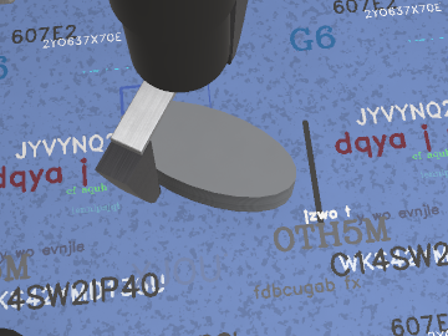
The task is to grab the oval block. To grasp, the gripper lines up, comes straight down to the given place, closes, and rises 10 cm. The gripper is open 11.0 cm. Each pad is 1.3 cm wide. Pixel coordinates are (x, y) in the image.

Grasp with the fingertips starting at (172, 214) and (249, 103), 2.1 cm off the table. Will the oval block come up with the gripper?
Yes.
